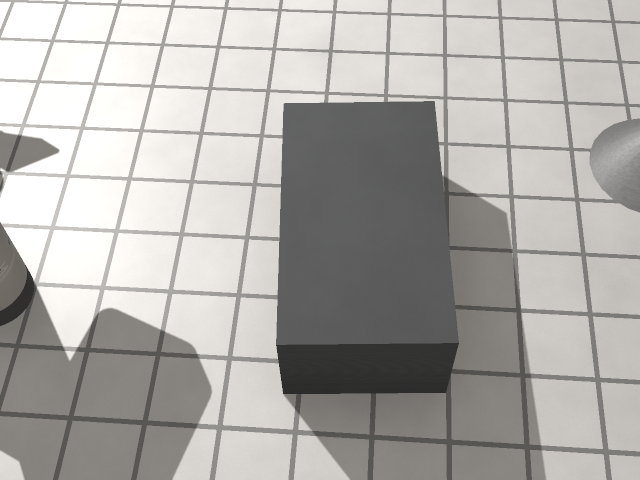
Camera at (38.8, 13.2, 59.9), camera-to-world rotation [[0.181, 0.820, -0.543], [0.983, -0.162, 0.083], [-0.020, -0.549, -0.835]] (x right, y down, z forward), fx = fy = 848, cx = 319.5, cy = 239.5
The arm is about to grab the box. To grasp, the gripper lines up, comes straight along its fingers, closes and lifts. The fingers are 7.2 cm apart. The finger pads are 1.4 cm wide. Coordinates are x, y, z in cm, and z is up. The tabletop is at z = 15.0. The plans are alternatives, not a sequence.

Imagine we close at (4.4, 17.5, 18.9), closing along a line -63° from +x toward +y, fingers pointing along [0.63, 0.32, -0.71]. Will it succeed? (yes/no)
no

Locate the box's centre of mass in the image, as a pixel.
(361, 242)

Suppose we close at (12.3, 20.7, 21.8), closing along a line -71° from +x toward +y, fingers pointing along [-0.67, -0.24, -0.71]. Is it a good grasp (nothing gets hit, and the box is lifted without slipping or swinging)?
No.
